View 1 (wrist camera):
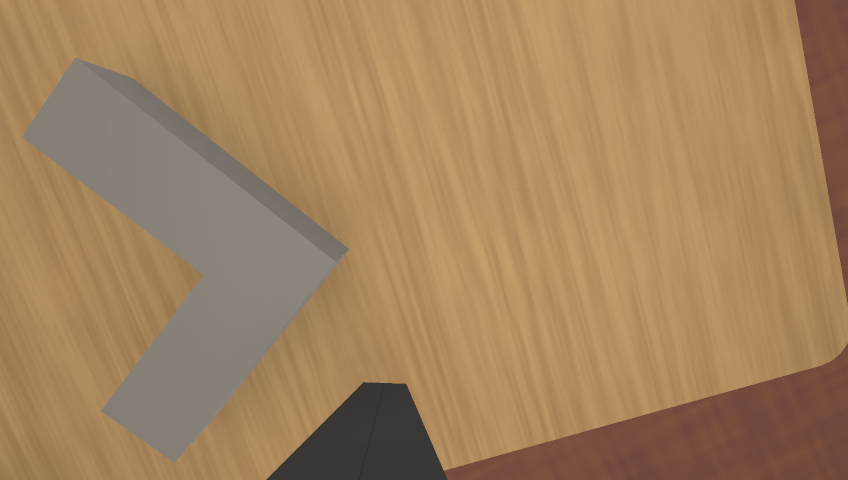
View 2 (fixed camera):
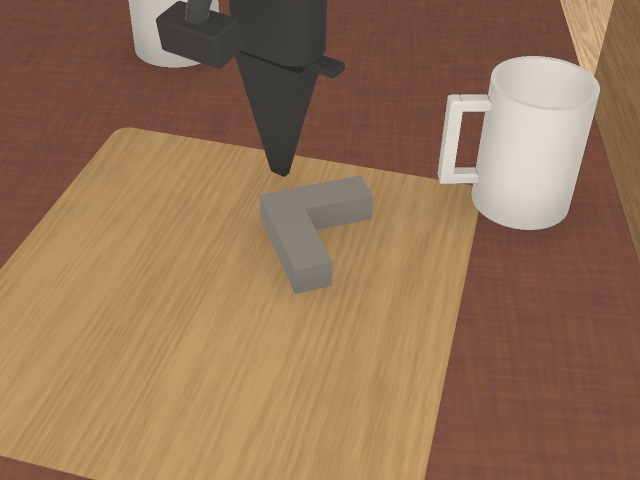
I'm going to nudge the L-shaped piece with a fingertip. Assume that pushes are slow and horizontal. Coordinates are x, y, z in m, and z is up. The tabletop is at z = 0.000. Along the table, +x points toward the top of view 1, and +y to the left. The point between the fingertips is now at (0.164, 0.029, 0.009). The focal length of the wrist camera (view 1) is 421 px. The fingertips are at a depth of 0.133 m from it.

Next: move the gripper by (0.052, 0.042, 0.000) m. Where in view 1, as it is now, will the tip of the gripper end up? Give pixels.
(242, 224)

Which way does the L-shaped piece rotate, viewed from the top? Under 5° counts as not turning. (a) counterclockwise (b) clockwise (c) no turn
a

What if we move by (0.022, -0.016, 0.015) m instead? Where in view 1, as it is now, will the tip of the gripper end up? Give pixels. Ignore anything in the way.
(438, 339)
